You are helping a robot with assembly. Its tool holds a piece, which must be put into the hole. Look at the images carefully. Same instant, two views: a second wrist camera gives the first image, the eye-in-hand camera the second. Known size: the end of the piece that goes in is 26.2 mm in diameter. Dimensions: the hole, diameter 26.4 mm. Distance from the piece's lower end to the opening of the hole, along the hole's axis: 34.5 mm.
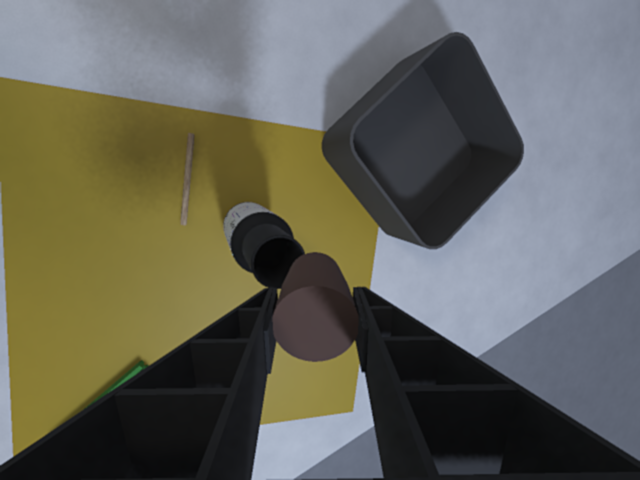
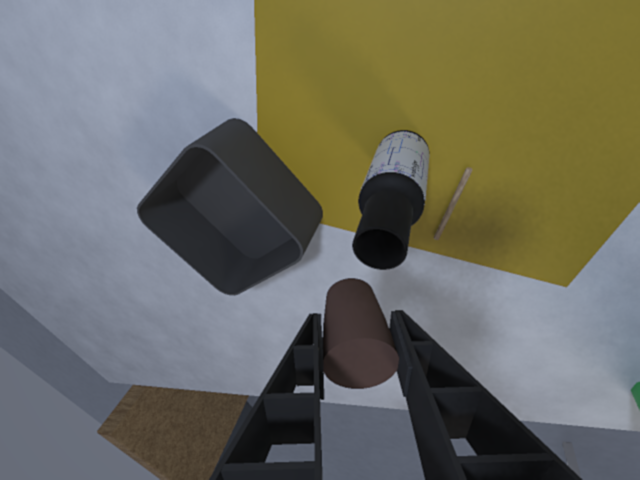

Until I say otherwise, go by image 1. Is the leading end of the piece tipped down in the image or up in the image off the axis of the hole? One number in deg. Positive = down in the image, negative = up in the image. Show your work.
Leading end at (315, 276)
30 mm back along its center line: (315, 313)
If it were straight, that would be at (343, 302)
The difference has a component of 10.0 px down in the image
At about 2.77 px/mm, that's 10.0 / 2.77 = 3.6 mm
Its tail end leans asin(3.6 / 30) = 7° that way, so its leading end points up in the image
Final answer: -7
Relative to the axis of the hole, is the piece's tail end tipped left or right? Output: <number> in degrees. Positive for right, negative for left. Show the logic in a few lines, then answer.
Leading end at (315, 276)
30 mm back along its center line: (315, 313)
If it were straight, that would be at (343, 302)
The difference has a component of 26.0 px left
At about 2.78 px/mm, that's 26.0 / 2.78 = 9.4 mm
Its tail end leans asin(9.4 / 30) = 18° that way, so its leading end points right
Final answer: -18
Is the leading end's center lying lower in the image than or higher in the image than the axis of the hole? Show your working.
Leading end at (315, 276), hole at (279, 262)
Gap along the axis ≈ 34.5 mm
Pushed straight in, it lands at (293, 256)
Its miss has a component of 4.4 px up in the image
Scale that way ≈ 1.86 px/mm
Offset = 4.4 / 1.86 = 2.4 mm
Final answer: Higher
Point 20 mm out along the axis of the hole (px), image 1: (288, 273)
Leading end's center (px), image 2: (349, 296)
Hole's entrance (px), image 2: (379, 249)
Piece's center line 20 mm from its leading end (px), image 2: (355, 329)
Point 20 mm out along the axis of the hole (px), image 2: (372, 275)
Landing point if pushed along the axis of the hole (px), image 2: (364, 250)
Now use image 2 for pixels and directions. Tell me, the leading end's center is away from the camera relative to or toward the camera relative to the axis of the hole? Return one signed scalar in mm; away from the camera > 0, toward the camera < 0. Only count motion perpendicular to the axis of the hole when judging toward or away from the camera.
+3.3
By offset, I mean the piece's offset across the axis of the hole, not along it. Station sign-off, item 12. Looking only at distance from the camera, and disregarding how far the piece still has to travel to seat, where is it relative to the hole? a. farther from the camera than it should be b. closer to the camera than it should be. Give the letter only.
a
